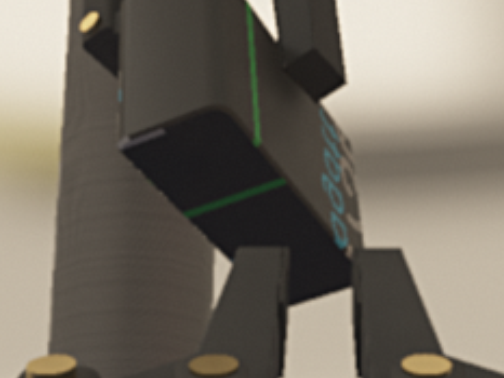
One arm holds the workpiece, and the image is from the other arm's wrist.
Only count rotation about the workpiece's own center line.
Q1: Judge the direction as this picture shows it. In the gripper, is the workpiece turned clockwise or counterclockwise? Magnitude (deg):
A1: Clockwise, 10°

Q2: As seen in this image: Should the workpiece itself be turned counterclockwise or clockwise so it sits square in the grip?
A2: Counterclockwise
